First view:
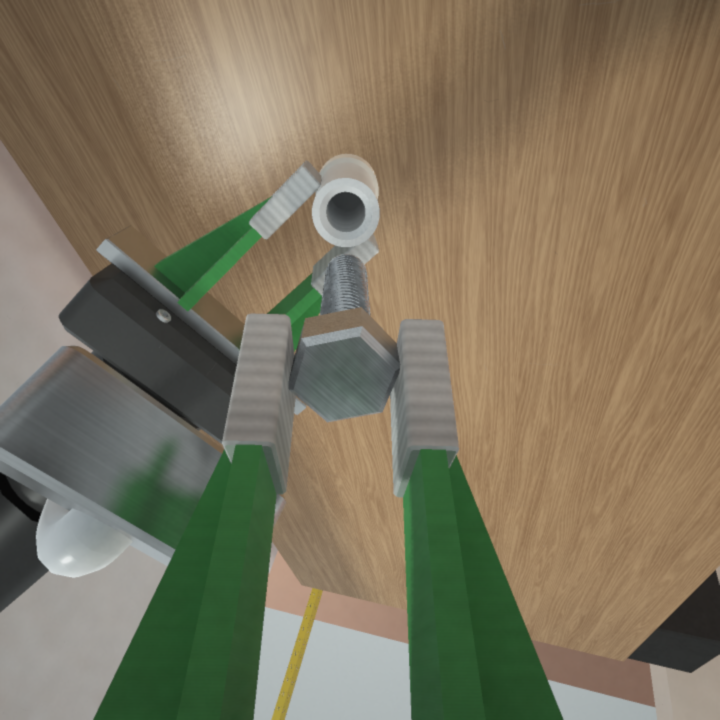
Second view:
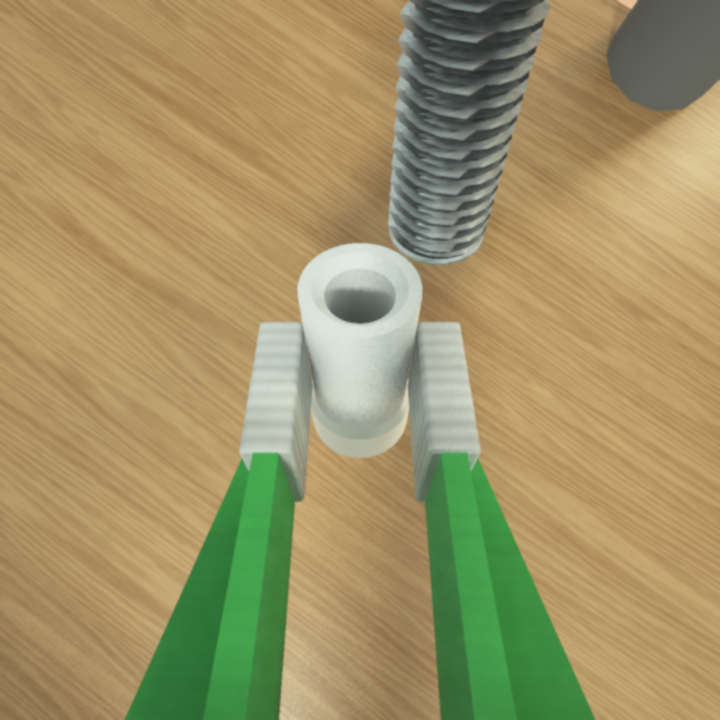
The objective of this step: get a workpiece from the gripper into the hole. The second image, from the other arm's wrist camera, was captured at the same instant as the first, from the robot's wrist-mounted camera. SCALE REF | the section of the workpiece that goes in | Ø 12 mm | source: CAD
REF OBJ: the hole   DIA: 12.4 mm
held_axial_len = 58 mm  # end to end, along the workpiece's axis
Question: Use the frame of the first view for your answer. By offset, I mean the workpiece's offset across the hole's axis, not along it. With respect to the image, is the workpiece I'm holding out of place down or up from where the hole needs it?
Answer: down
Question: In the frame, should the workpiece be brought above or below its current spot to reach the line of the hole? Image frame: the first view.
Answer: Above
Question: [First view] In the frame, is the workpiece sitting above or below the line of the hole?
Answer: Below
